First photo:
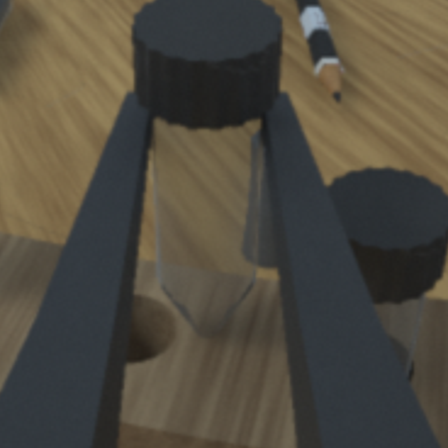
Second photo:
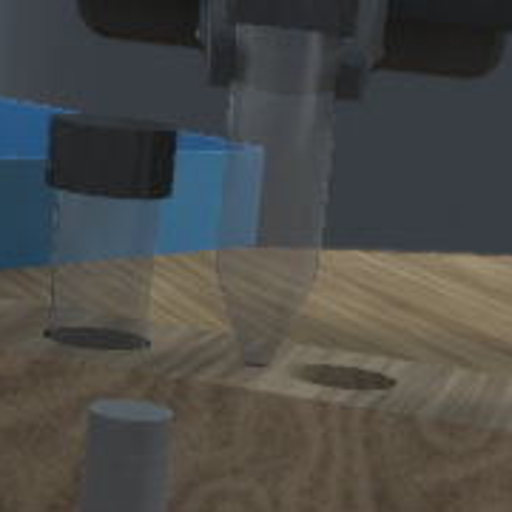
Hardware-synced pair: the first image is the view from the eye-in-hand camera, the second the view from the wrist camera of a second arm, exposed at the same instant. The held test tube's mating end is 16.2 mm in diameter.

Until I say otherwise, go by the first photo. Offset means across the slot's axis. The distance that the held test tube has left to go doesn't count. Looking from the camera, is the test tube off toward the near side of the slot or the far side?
Near side
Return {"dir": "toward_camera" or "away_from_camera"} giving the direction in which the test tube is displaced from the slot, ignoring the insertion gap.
{"dir": "toward_camera"}
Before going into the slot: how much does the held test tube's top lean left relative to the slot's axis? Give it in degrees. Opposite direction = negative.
0
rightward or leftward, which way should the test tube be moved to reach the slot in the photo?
leftward
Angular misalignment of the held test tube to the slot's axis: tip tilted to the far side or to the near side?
far side
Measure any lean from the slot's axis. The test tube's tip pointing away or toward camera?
away
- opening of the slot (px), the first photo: x=127, y=327
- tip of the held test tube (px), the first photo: x=206, y=329
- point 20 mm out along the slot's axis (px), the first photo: x=121, y=243
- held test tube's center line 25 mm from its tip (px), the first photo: x=206, y=228
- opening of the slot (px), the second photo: x=342, y=377
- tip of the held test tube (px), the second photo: x=256, y=365
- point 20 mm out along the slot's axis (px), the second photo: x=357, y=252
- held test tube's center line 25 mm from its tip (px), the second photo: x=272, y=206
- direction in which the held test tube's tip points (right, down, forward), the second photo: [-0.11, 0.96, 0.27]
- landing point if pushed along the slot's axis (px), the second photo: x=255, y=367
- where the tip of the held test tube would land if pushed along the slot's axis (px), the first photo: x=206, y=330
